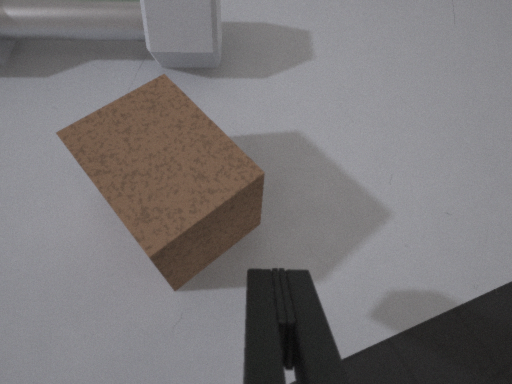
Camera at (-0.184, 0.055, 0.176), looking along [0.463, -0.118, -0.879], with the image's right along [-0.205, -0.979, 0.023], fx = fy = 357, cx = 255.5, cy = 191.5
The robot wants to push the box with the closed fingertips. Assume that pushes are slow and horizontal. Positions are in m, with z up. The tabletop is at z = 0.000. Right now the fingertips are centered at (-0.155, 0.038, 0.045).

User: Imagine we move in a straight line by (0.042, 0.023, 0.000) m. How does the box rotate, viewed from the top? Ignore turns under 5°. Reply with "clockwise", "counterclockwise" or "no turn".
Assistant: no turn

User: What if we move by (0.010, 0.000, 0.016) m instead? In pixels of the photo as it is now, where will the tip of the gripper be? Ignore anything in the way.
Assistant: (273, 244)

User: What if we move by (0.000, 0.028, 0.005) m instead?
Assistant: (197, 300)
